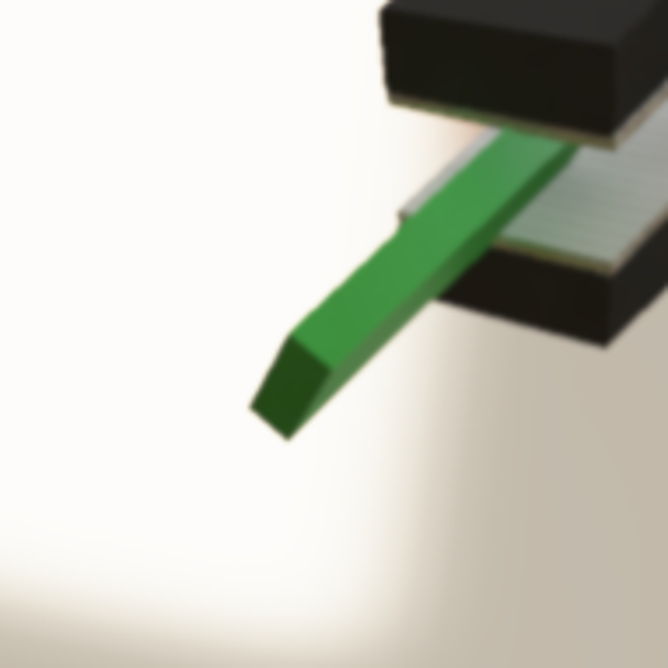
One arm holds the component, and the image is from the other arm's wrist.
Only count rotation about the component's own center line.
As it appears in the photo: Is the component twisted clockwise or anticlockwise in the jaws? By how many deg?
Clockwise, 32°
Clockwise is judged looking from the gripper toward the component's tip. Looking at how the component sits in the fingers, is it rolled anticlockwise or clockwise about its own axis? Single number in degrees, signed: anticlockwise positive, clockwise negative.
32
